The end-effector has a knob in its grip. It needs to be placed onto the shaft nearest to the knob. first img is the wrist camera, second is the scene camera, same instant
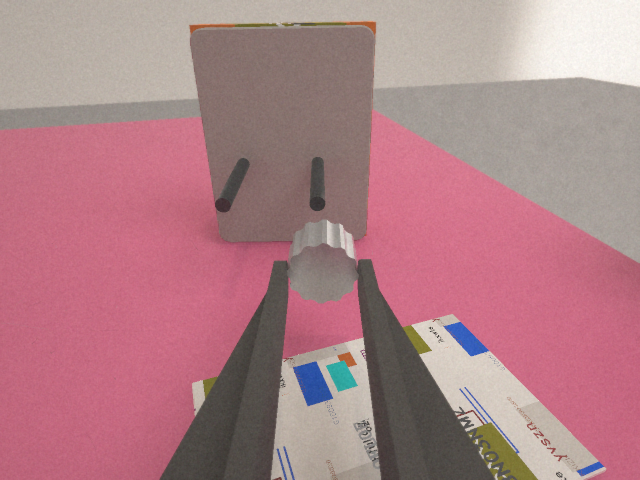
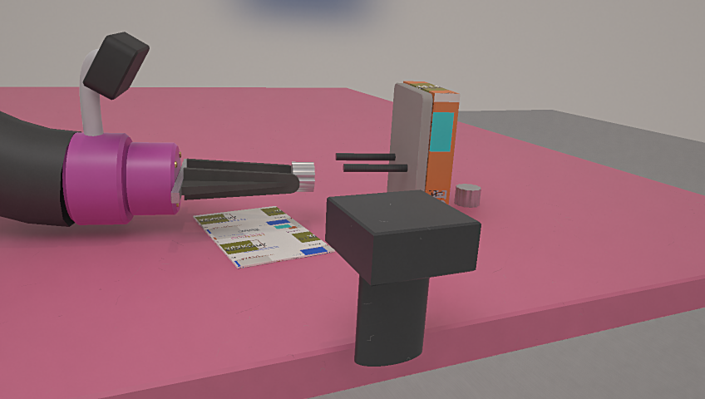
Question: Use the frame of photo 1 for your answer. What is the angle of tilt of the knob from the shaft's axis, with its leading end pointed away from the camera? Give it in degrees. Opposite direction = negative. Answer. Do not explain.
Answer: 0.0

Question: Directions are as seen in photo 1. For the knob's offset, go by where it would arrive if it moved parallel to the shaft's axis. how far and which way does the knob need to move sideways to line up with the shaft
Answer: 2.2 mm left

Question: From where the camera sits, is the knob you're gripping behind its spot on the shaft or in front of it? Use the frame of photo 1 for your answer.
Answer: Behind

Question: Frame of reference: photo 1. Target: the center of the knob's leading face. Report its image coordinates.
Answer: [322, 248]

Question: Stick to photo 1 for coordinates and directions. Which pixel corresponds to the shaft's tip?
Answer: [317, 203]

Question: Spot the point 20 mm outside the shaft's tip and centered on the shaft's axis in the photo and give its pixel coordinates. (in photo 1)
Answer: [317, 224]

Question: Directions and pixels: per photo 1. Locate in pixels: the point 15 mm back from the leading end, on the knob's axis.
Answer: [322, 269]

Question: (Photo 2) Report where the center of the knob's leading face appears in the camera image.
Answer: [313, 176]

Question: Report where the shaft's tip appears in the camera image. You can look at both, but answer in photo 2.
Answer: [343, 167]

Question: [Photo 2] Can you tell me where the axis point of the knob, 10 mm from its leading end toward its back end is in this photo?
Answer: [301, 176]

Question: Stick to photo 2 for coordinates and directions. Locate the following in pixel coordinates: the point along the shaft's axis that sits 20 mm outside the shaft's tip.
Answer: [320, 167]

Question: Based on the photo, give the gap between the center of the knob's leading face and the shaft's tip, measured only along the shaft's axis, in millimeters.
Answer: 26.4 mm

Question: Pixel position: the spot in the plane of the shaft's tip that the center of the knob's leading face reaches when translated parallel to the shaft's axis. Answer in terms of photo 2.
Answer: [343, 176]

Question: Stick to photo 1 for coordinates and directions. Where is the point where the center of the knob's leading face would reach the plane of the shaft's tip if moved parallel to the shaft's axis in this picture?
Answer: [322, 219]
